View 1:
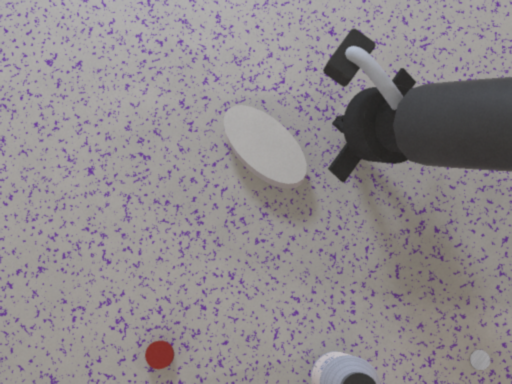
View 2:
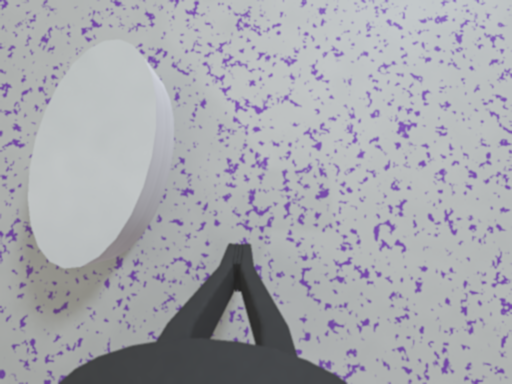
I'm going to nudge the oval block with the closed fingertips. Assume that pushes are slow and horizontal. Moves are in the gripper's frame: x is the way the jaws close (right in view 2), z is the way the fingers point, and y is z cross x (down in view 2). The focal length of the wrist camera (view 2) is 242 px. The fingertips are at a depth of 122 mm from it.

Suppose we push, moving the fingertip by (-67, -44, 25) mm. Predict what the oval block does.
It slides along with almost no turn.

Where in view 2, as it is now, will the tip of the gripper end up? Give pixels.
(116, 158)

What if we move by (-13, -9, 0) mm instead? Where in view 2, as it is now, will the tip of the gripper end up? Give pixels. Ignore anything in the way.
(212, 242)

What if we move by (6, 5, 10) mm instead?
(252, 253)
